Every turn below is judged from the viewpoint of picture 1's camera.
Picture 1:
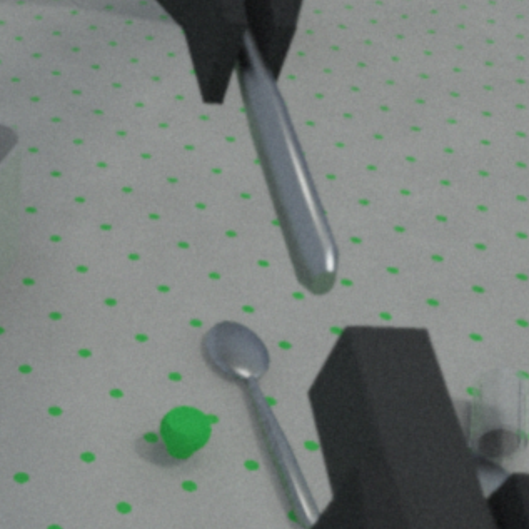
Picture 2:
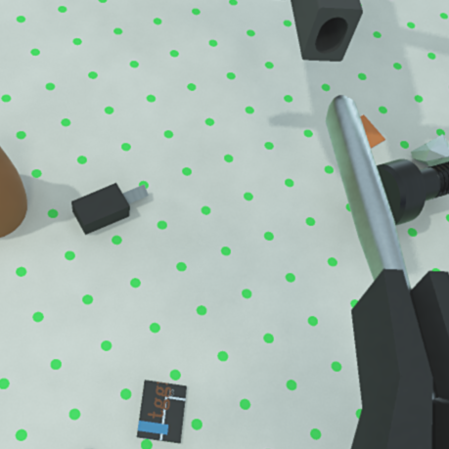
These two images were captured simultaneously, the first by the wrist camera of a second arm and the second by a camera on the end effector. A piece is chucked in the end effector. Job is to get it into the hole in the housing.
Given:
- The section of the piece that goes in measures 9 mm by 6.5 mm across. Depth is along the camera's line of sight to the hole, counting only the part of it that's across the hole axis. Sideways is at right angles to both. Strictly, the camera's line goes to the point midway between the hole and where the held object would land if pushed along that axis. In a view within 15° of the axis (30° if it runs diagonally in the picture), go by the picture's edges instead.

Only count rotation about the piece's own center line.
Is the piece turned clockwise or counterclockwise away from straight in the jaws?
counterclockwise

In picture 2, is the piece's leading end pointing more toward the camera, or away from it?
away

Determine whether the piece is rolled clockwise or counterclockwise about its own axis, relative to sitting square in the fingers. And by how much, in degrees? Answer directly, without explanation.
counterclockwise, 11°
